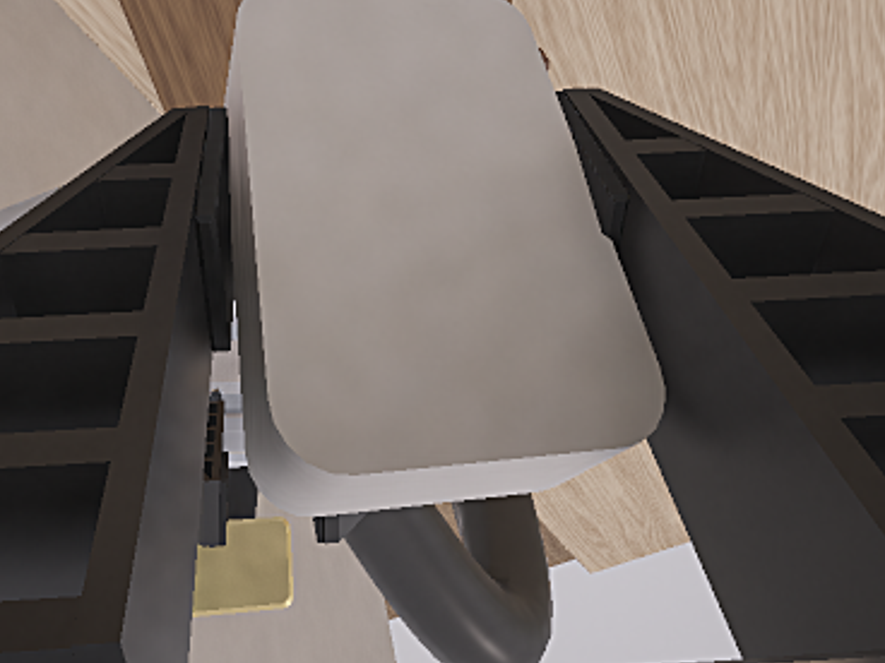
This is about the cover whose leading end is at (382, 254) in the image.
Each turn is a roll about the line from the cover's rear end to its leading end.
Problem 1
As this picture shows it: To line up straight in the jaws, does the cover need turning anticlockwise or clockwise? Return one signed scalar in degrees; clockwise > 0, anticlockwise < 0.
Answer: +4

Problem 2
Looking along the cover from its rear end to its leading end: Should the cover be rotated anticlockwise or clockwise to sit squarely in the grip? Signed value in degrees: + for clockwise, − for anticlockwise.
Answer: +4

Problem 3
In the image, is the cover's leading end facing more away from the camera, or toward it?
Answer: Away
